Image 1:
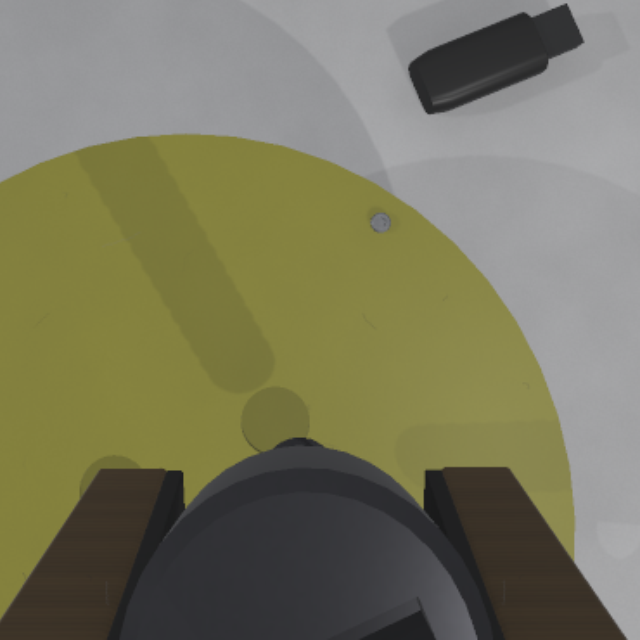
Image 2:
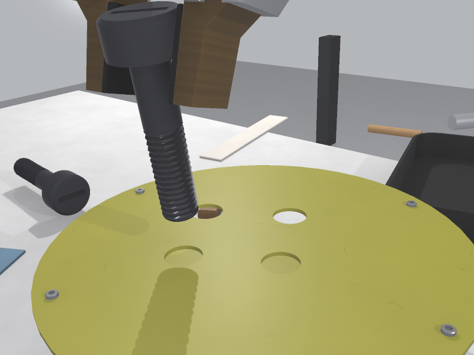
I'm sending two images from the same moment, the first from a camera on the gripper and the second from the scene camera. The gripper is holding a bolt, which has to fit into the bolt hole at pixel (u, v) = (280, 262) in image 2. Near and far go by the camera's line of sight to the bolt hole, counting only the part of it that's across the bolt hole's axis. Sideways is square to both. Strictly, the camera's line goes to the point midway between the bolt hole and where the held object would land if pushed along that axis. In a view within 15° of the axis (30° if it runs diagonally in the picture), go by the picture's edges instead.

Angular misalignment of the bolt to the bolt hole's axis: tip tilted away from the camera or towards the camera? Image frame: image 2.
Away
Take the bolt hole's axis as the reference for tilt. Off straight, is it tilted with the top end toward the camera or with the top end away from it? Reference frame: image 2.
Top toward
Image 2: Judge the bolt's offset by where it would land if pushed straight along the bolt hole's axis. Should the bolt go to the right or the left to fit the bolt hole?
It should go to the right.
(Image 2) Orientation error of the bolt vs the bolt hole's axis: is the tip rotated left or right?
Right
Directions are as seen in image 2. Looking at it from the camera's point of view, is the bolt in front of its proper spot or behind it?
behind
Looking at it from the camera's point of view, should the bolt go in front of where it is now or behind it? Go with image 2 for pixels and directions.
front
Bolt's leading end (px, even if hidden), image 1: (299, 475)
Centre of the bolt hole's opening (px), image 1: (114, 490)
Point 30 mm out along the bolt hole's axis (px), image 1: (67, 549)
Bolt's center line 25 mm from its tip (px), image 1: (300, 502)
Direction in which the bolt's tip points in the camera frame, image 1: [0.00, 0.21, 0.98]
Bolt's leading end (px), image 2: (181, 211)
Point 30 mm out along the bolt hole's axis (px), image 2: (280, 196)
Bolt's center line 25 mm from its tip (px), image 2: (170, 161)
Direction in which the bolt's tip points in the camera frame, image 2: [0.11, 0.86, 0.50]
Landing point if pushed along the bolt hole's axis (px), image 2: (183, 244)
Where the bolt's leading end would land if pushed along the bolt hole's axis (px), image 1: (298, 451)
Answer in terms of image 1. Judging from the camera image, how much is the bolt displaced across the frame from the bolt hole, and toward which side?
36.7 mm toward the right
